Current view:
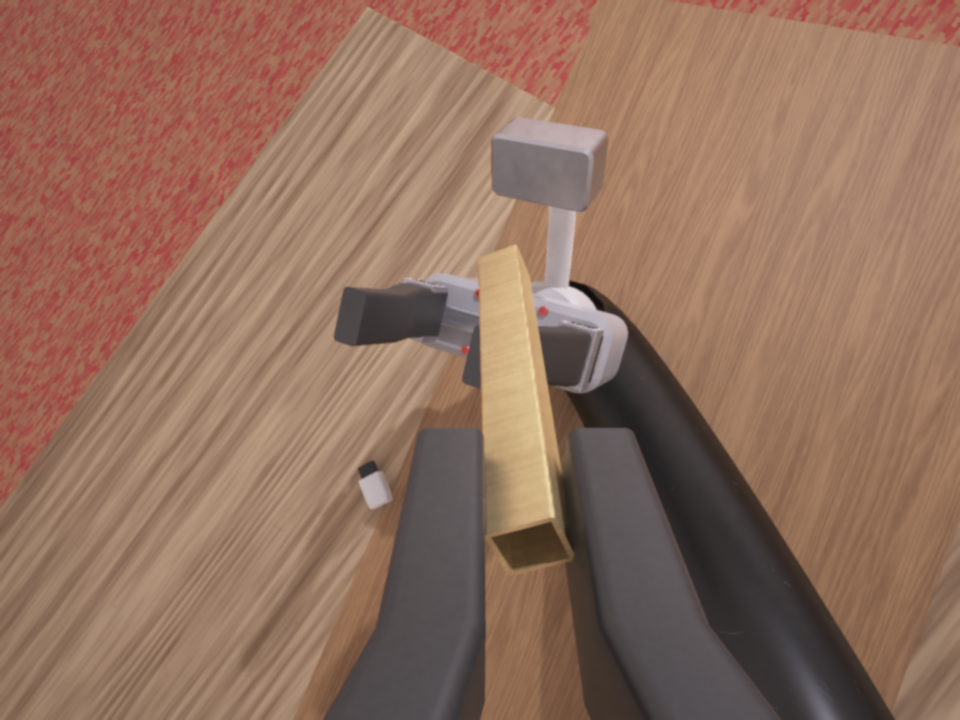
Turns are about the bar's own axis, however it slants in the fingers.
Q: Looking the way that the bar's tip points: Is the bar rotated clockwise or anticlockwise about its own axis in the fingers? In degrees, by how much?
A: anticlockwise, 22°
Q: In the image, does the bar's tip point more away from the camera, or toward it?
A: away
